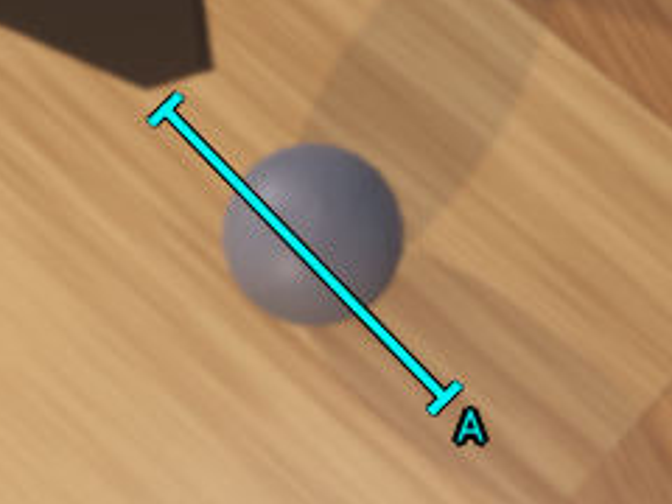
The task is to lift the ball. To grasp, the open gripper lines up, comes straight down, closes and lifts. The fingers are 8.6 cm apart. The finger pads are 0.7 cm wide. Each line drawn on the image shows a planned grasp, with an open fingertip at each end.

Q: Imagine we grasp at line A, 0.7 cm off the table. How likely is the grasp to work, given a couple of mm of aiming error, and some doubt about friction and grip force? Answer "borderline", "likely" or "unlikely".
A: likely
